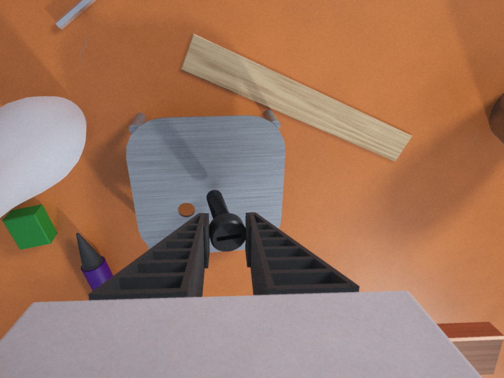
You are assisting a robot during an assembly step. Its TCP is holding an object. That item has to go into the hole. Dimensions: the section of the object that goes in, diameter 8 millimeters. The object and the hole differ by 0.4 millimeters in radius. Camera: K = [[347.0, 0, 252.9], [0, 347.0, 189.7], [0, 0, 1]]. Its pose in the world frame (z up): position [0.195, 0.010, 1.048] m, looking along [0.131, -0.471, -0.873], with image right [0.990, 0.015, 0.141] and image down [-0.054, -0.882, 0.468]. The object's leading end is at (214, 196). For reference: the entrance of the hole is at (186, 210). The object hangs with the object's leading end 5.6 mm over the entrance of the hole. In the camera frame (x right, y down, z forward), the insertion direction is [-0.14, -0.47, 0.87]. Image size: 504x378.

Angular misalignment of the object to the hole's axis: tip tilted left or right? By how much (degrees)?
7 deg left

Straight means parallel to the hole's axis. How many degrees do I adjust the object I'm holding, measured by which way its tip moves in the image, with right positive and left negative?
7°

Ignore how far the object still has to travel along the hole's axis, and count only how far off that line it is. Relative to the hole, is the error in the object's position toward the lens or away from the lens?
Toward the lens

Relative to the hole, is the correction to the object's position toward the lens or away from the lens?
Away from the lens

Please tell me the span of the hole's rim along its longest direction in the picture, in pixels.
17

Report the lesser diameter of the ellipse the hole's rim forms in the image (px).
14

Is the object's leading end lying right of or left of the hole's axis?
right

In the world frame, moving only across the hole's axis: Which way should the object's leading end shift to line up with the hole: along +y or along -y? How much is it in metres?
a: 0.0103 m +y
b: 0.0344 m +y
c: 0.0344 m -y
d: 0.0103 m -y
d

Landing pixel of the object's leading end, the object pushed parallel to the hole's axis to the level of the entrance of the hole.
(213, 191)

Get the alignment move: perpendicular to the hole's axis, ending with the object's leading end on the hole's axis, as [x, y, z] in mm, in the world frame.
[-14.5, -10.3, 0.0]

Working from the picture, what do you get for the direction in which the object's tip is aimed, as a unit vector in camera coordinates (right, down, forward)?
[-0.26, -0.43, 0.86]

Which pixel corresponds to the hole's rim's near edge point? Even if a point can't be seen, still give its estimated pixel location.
(186, 202)

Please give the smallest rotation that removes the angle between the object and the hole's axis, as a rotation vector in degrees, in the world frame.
[2, -7, 0]

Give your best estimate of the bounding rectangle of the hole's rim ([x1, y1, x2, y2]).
[177, 202, 195, 217]
